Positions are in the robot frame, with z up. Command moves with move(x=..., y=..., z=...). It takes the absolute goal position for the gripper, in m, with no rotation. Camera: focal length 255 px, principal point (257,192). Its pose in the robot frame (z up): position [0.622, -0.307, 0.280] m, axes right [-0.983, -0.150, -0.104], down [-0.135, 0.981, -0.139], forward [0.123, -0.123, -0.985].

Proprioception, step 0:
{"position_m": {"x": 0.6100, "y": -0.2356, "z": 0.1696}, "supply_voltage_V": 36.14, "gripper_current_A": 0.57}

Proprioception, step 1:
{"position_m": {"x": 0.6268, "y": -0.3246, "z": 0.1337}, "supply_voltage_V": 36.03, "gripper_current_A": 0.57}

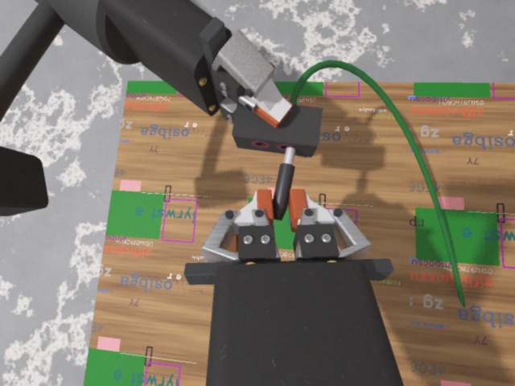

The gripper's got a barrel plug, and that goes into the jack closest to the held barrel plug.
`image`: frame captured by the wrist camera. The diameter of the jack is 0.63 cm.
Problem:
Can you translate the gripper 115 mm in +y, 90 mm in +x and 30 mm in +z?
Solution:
move(x=0.7168, y=-0.2096, z=0.1637)
